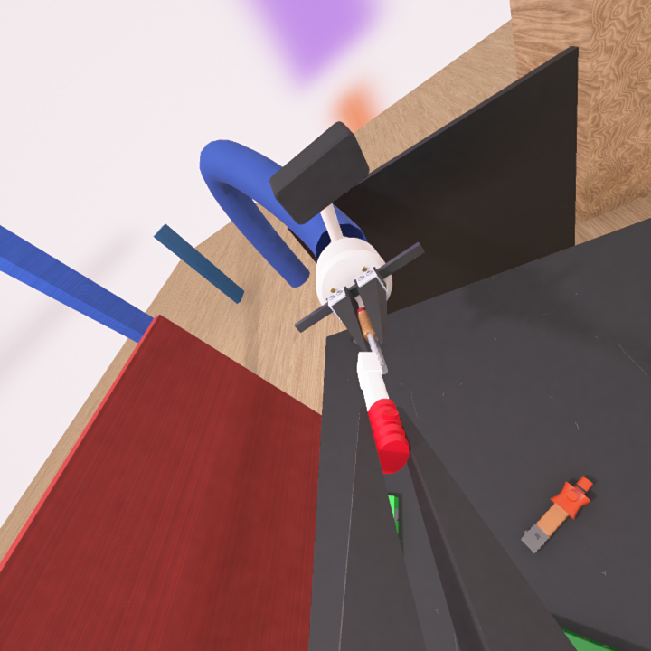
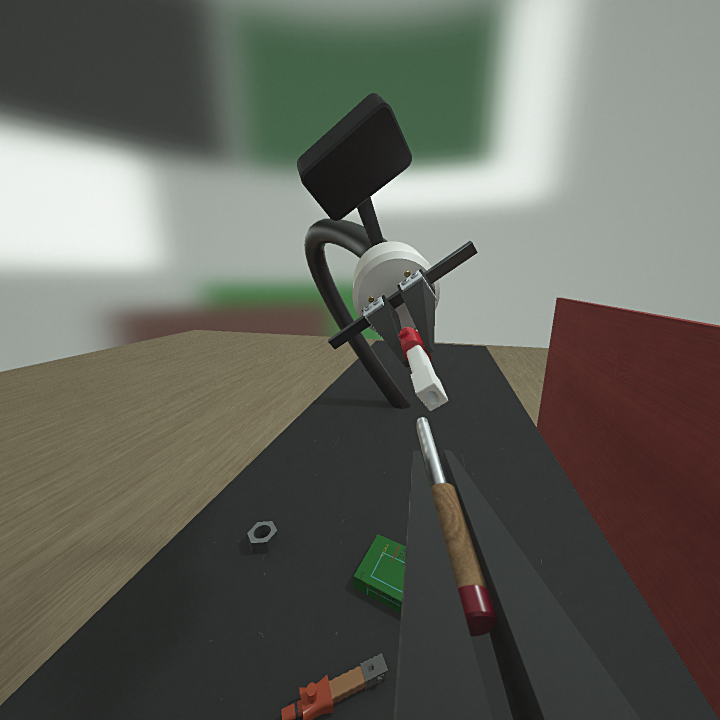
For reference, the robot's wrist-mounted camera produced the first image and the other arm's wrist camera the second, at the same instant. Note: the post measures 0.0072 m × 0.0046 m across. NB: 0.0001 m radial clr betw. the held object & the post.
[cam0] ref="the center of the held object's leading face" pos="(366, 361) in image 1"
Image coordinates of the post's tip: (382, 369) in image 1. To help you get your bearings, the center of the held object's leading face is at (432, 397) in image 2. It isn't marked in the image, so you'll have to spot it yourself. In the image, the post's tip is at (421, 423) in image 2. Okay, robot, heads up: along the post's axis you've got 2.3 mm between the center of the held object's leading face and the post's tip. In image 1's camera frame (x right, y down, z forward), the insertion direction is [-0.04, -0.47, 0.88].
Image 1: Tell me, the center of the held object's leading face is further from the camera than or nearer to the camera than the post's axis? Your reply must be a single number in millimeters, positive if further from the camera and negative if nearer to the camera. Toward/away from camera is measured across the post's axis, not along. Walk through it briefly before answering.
Image 1: leading end at (366, 361), post at (382, 369)
Image 2: leading end at (432, 397), post at (421, 423)
Let g be the gap along the axis, d the offset away from image 1's camera, and s the offset to the right in image 1
s ≈ -7.0 mm
In image 1 it looks -6.5 mm out along the axis: 0.66 g + 0.75 d + 0.03 s = -6.5
In image 2 it looks 9.2 mm out along the axis: 0.69 g - 0.73 d = 9.2
Solving: g = 2.3 mm, d = -10.4 mm
Answer: -10.4
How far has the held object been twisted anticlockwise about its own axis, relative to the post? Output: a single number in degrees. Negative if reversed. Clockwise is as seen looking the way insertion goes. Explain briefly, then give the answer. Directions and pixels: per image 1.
Across its leading end, its midline runs from (357, 360) to (375, 361)
Matched to the post, that would run from (359, 365) to (373, 356)
So it's rolled about 38° clockwise
Answer: -38
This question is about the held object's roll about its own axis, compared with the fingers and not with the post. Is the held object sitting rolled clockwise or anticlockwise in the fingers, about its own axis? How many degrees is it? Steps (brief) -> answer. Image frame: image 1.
Across its leading end, its midline runs from (357, 360) to (375, 361)
Square in the fingers, that would run from (357, 361) to (375, 361)
So it's rolled about 1° clockwise
Answer: Clockwise, 1 degree
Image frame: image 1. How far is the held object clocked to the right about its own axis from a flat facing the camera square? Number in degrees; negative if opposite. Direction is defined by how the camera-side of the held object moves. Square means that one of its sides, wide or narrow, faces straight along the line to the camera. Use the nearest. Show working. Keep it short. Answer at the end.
Across its leading end, its midline runs from (357, 360) to (375, 361)
Square to the camera, that would run from (357, 363) to (374, 358)
So it's rolled about 19° to the right
Answer: 19
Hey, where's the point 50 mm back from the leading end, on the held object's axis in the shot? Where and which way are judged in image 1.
(389, 446)
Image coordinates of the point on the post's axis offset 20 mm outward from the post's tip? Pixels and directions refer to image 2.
(414, 395)
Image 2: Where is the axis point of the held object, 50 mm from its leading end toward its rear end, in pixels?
(412, 343)
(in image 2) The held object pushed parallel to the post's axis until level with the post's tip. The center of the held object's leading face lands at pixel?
(433, 401)
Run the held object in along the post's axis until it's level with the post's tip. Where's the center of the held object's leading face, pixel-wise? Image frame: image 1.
(365, 358)
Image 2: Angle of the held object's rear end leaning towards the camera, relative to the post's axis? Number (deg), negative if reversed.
0
